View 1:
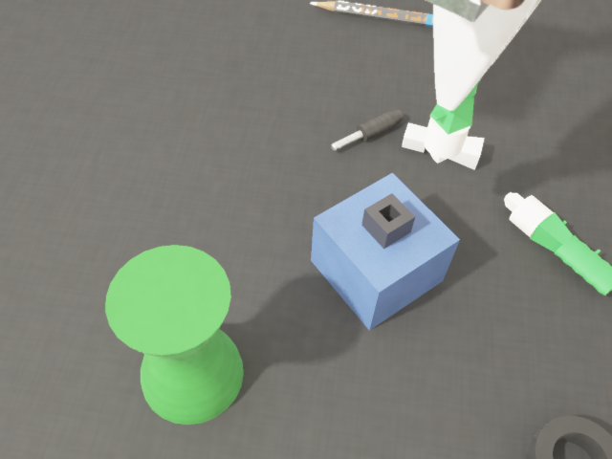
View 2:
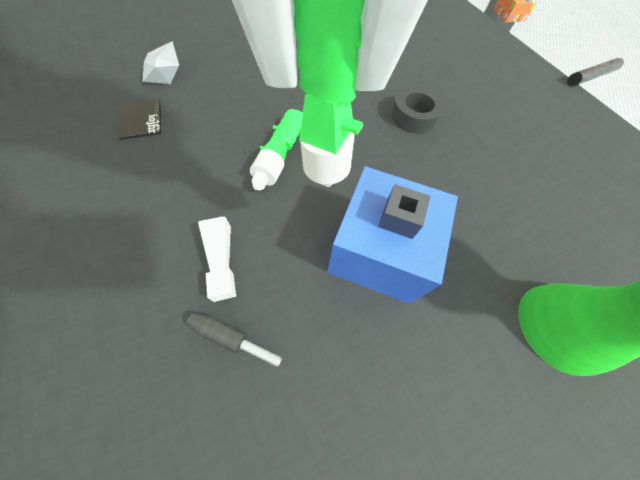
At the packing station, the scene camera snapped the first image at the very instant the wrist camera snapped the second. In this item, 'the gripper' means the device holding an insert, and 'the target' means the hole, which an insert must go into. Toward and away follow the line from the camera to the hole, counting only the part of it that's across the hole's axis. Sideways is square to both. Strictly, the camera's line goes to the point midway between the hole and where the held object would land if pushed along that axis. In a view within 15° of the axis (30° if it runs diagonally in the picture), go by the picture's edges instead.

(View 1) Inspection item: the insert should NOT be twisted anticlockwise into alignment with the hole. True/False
False
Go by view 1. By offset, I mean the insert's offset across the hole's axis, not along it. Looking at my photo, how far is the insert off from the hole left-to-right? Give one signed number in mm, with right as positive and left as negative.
+12.7 mm
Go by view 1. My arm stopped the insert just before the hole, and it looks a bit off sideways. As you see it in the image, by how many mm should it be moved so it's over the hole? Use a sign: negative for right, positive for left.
+12.7 mm
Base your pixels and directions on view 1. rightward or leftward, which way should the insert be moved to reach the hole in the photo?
leftward
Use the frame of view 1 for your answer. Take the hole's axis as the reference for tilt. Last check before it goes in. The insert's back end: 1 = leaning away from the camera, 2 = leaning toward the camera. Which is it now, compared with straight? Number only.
1
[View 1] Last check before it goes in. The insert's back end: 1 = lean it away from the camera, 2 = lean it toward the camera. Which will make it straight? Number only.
2
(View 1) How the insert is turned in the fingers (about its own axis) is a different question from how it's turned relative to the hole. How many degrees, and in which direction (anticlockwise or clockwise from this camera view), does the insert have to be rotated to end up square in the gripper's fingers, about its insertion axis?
26°, anticlockwise
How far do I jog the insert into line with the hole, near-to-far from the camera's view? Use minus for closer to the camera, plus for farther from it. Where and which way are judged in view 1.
-28.0 mm
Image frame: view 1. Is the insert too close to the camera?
No.
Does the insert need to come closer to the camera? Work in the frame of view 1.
Yes.
